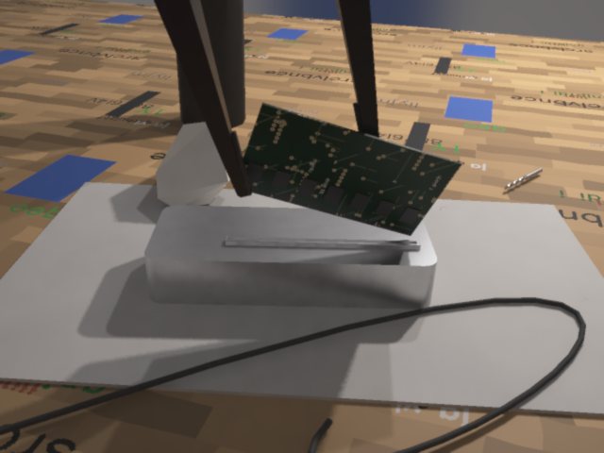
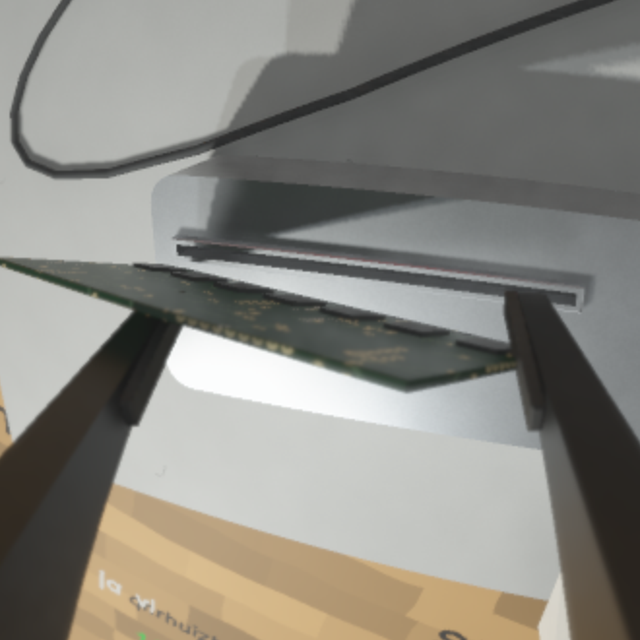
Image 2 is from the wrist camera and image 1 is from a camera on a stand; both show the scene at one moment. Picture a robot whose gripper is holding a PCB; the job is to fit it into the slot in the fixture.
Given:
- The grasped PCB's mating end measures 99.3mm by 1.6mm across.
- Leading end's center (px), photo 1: (324, 211)
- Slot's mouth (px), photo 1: (323, 240)
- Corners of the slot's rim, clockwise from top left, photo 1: (231, 236), (414, 241), (415, 243), (230, 239)
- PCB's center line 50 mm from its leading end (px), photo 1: (360, 143)
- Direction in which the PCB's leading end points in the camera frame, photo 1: [-0.31, 0.62, 0.72]
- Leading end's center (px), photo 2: (337, 306)
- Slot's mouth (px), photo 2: (360, 272)
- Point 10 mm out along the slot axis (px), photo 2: (346, 287)
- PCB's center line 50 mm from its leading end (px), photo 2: (159, 305)
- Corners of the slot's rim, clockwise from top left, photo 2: (180, 244), (571, 292), (570, 305), (181, 256)
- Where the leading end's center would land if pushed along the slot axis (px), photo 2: (360, 281)
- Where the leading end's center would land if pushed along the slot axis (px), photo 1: (322, 238)
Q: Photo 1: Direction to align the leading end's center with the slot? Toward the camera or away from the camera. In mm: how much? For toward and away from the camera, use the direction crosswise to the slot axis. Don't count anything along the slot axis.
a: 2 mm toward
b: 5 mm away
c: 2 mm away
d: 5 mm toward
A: a
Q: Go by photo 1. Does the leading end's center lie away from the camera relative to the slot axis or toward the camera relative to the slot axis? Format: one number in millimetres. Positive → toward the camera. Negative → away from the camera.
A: -2
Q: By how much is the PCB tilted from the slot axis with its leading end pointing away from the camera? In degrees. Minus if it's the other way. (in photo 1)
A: 19
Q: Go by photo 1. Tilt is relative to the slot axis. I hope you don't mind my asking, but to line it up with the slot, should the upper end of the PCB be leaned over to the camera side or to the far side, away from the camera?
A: Far side
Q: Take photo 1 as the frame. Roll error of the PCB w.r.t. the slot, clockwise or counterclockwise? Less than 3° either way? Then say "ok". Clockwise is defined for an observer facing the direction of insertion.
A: ok
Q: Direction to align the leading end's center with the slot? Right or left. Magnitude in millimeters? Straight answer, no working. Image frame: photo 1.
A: 0 mm
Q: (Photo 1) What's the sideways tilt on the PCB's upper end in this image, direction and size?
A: Right, 18°
